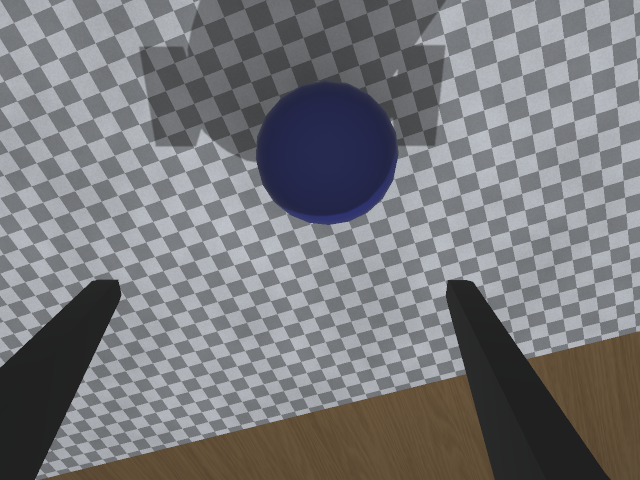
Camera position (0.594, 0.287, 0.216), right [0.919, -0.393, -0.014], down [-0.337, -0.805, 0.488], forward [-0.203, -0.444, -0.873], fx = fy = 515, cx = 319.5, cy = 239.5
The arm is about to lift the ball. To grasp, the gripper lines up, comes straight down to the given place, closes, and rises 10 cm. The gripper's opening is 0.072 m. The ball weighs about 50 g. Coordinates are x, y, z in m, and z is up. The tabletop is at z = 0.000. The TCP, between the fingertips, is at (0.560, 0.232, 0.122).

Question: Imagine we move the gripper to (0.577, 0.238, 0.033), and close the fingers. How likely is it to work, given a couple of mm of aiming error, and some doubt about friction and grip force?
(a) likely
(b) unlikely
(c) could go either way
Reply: c

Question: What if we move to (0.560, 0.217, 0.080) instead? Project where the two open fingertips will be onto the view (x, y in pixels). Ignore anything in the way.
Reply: (196, 244) and (432, 245)

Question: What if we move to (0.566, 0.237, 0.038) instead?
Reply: (210, 136) and (412, 135)

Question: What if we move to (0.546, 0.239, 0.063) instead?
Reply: (137, 179) and (362, 179)
